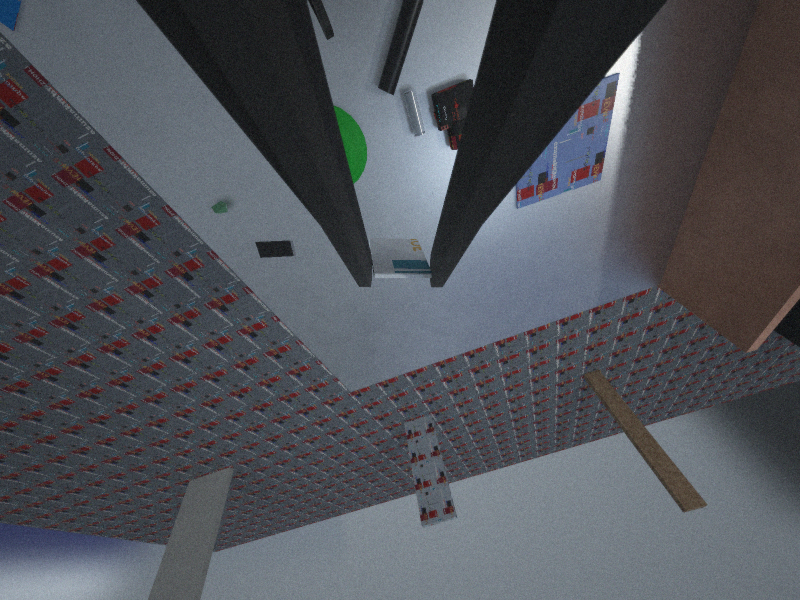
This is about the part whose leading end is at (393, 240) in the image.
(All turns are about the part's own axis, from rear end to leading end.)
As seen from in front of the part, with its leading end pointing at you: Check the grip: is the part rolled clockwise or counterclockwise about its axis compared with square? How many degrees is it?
6.0° counterclockwise
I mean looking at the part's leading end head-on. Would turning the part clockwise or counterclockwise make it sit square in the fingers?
clockwise
